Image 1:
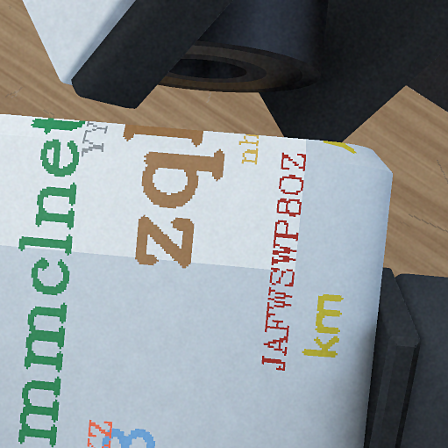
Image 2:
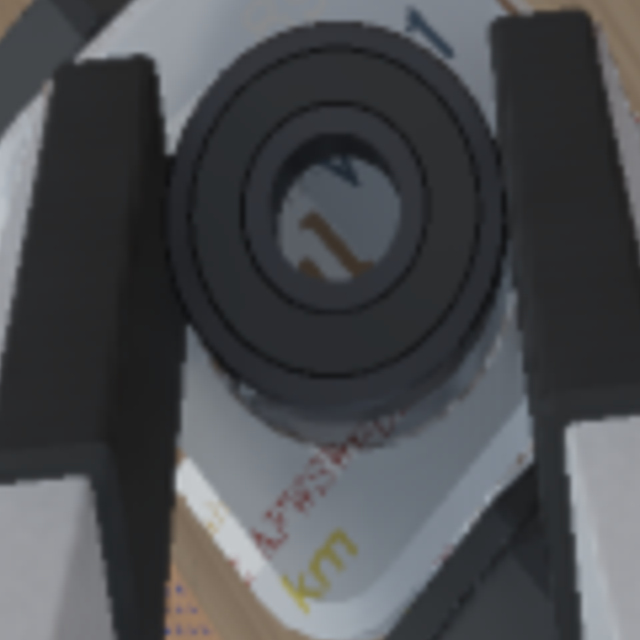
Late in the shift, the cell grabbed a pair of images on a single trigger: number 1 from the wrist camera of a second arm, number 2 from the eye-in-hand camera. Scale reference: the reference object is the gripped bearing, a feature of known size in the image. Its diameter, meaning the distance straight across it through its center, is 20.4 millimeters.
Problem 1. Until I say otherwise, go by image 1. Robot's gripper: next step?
It's lined up and straight, so guide it straight in.
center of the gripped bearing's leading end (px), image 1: [202, 69]
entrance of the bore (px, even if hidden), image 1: [196, 152]
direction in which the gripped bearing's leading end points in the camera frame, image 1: [-0.09, 0.99, 0.07]
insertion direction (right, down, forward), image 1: [-0.09, 0.99, 0.08]
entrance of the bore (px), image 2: [351, 247]
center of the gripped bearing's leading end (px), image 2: [341, 227]
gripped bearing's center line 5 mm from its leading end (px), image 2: [337, 212]
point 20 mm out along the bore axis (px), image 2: [329, 189]
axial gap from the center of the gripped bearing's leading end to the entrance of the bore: 7 mm
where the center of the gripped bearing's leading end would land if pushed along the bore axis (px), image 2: [349, 246]
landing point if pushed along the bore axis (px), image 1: [194, 152]
